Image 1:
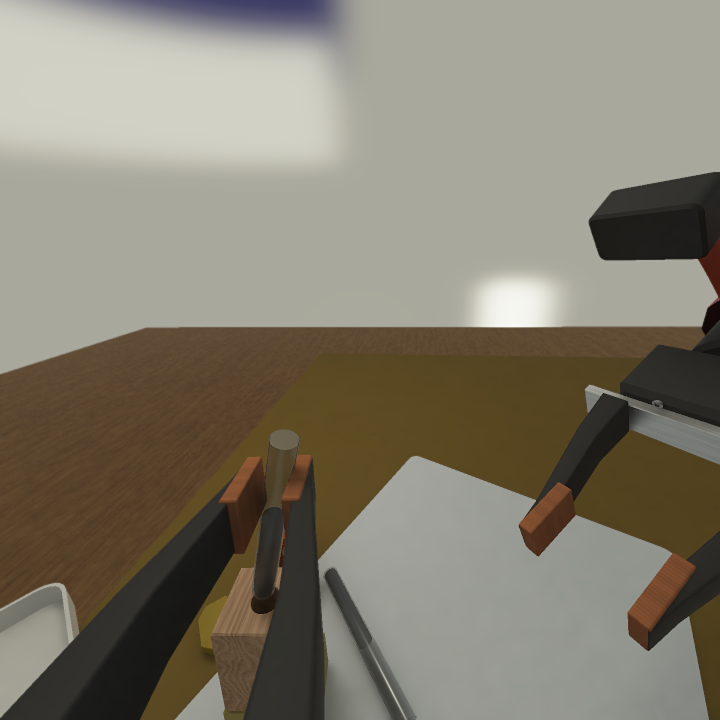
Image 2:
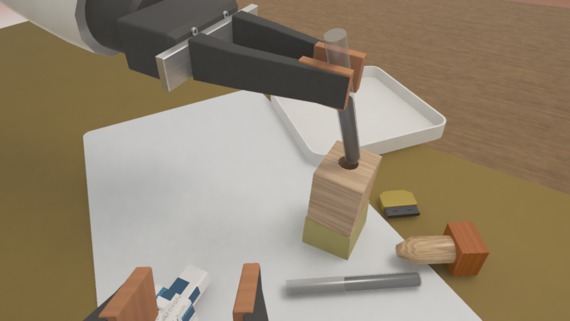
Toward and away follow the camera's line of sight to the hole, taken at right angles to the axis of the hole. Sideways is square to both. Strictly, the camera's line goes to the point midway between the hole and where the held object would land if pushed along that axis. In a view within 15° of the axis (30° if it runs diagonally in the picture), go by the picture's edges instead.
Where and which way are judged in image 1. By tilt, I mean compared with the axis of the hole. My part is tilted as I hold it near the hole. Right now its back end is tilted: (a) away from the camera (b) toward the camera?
b

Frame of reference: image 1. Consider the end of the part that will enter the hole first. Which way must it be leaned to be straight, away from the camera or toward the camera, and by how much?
Toward the camera, 16°

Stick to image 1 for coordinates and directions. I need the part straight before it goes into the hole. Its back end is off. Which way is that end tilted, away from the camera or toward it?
Toward the camera.

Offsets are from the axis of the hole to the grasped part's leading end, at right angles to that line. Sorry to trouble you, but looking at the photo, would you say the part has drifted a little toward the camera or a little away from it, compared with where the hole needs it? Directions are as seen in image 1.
away

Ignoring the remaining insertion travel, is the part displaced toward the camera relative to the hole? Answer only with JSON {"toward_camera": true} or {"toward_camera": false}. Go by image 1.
{"toward_camera": false}

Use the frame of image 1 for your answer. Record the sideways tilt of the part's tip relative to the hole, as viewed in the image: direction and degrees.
Left, 9°

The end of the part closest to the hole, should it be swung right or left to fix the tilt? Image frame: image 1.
It should be swung right.
